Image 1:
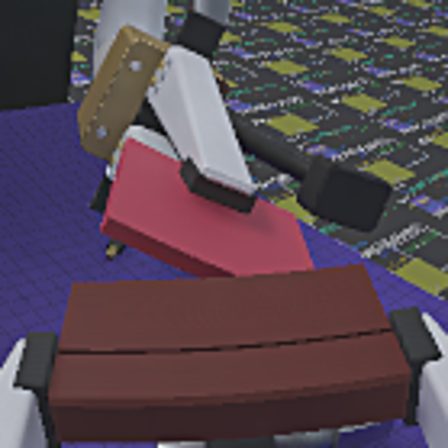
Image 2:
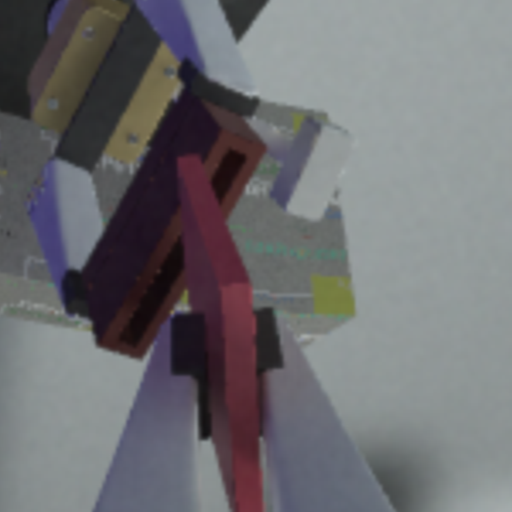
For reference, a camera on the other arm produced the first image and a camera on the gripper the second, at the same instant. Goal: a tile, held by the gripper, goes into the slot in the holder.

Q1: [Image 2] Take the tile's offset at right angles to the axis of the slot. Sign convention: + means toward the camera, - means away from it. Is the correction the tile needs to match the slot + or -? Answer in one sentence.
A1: The correction is +.

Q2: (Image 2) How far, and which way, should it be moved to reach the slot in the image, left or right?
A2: 2.0 mm left

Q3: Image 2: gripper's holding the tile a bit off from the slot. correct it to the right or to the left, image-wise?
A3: to the left

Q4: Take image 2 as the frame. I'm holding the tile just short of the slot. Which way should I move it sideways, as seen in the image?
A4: Left.

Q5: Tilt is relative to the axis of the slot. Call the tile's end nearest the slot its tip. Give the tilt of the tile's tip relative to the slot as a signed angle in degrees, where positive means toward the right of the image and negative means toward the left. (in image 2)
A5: +3.8°

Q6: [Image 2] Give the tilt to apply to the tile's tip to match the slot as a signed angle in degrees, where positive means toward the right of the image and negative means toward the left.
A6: -3.8°

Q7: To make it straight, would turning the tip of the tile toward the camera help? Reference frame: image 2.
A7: Yes

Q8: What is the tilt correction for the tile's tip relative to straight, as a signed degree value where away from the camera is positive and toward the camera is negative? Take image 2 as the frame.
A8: -4.5°

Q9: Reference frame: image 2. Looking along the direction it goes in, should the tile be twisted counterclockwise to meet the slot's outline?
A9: No.
